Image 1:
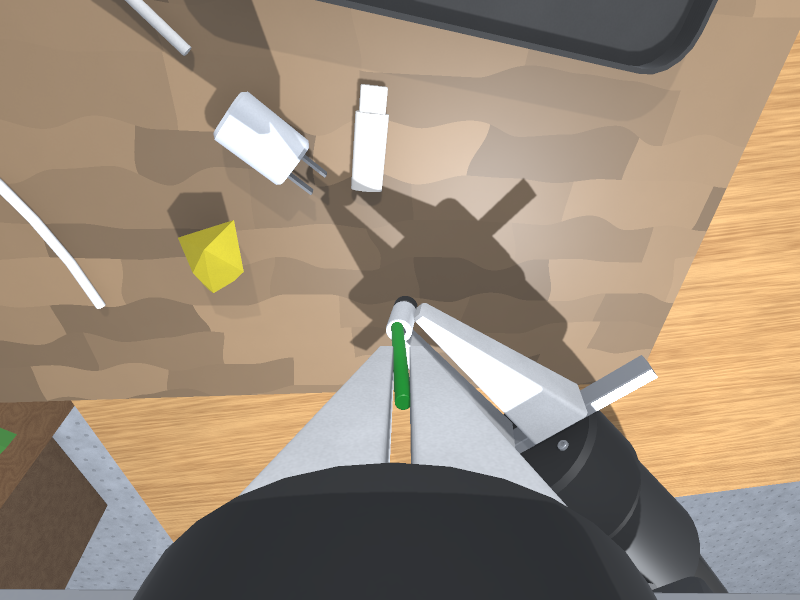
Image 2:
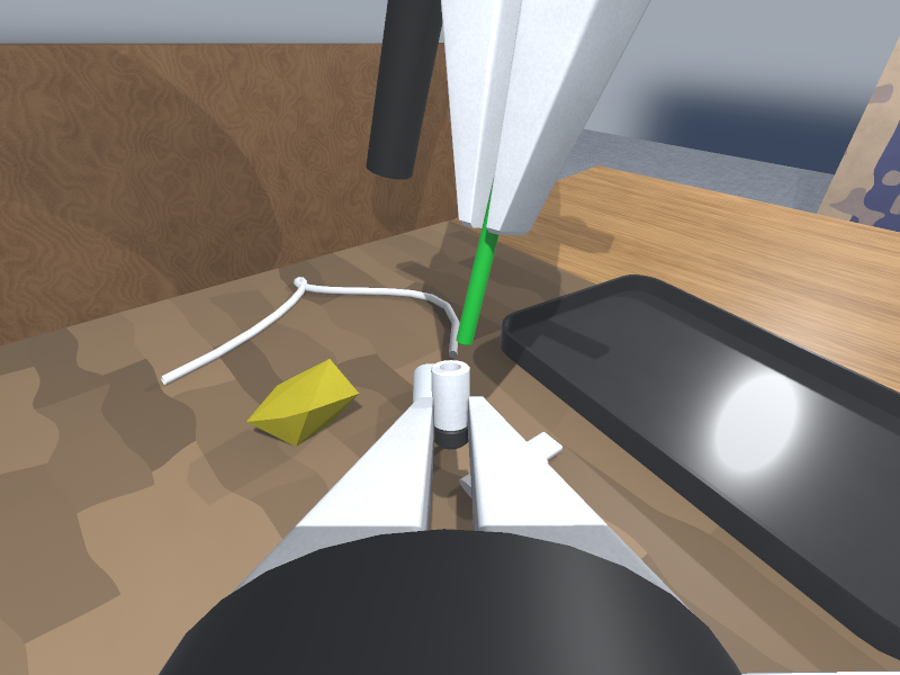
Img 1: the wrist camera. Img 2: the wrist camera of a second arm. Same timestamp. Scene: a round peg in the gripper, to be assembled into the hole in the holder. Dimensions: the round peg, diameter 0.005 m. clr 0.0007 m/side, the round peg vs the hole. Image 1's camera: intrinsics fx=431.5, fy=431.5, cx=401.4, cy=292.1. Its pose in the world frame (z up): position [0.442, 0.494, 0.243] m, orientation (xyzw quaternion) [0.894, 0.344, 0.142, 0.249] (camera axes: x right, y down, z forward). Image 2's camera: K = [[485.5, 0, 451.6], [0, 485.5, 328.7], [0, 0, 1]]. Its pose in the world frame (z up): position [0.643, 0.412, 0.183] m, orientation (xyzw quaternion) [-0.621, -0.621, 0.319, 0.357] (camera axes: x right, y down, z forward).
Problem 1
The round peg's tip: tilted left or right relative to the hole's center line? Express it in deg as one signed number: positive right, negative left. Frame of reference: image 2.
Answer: -12.9
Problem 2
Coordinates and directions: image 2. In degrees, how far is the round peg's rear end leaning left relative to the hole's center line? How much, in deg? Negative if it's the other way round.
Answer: -12.9
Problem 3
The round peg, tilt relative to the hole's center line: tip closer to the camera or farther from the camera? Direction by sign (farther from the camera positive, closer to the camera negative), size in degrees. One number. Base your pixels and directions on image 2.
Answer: 1.8
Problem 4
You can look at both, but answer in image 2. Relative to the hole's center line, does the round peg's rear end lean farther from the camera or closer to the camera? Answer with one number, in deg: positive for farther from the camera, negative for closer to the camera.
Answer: -1.8
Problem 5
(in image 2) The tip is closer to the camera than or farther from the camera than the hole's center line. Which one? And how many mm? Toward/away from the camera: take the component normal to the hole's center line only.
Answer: Farther, 3.8 mm
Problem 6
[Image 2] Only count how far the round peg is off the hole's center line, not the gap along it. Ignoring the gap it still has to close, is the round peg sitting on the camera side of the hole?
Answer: No
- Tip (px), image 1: [397, 327]
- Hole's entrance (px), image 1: [398, 331]
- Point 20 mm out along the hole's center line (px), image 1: [391, 356]
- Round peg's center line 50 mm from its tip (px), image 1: [402, 389]
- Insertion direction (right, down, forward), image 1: [0.14, -0.42, 0.90]
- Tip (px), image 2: [464, 342]
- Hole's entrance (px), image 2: [450, 366]
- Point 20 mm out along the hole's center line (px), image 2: [449, 301]
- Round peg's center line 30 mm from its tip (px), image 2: [487, 243]
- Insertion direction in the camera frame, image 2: [0.01, 0.95, 0.31]
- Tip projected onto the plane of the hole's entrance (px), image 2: [464, 361]
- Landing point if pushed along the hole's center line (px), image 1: [399, 319]
